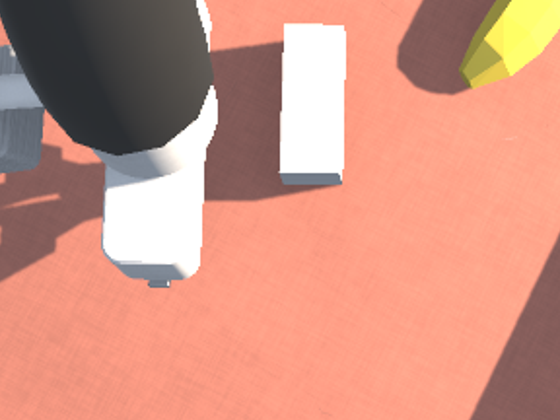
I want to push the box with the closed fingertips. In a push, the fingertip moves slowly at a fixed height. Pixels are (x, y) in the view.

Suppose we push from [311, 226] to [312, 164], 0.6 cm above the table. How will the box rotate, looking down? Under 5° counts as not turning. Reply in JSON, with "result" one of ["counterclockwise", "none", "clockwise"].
{"result": "none"}

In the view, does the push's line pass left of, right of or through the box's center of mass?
Through it

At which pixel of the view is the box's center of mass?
[313, 105]
